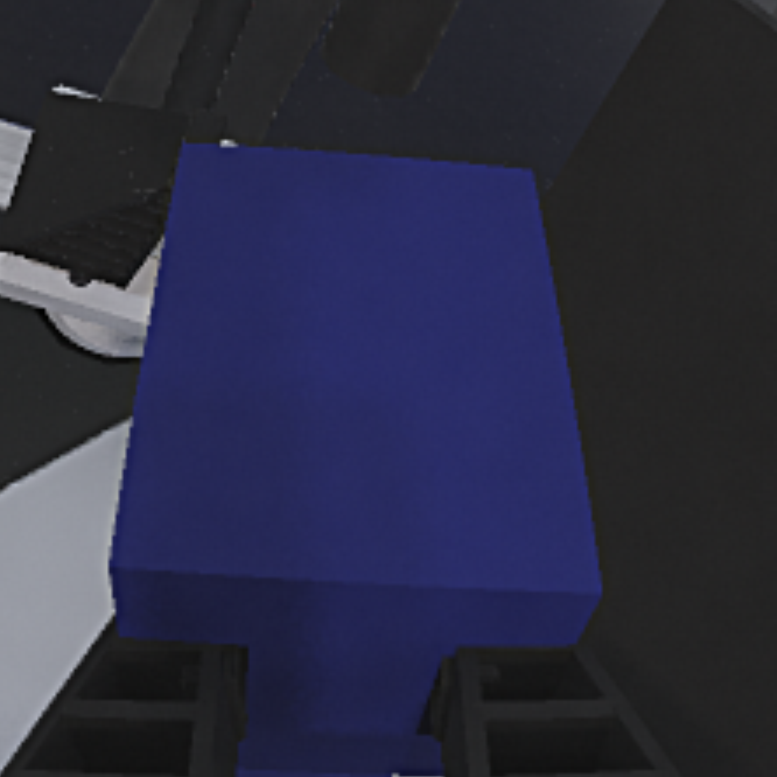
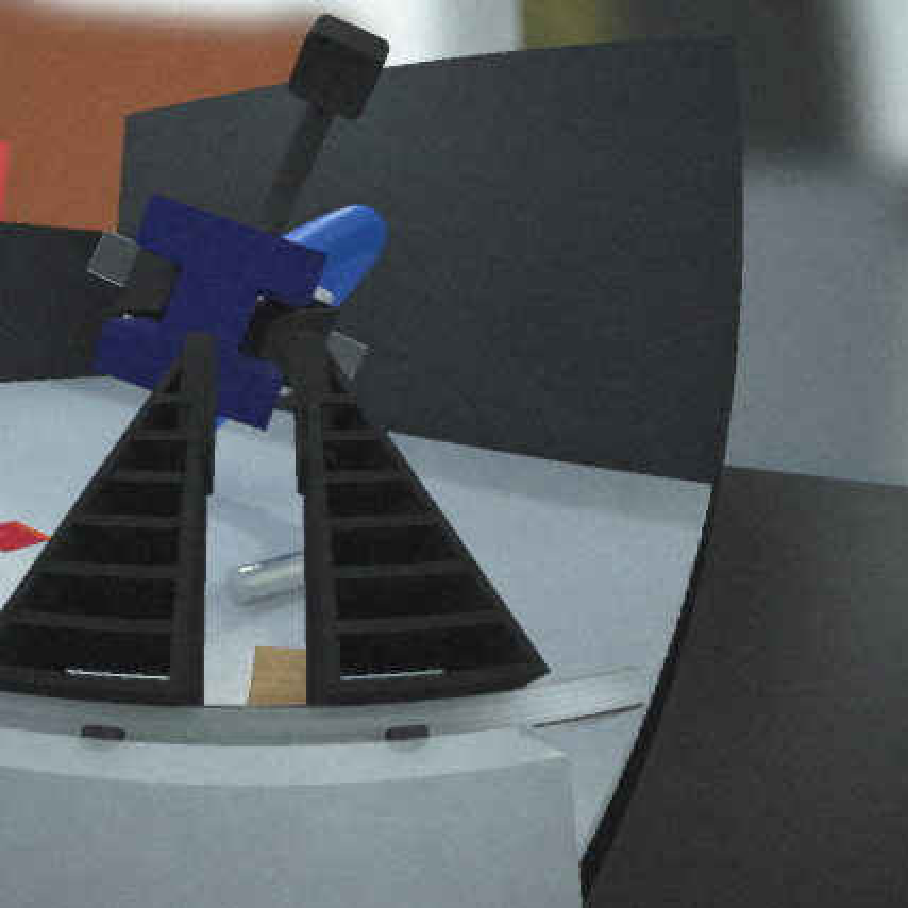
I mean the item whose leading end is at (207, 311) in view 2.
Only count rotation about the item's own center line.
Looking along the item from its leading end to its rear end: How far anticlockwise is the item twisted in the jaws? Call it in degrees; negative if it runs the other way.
+5
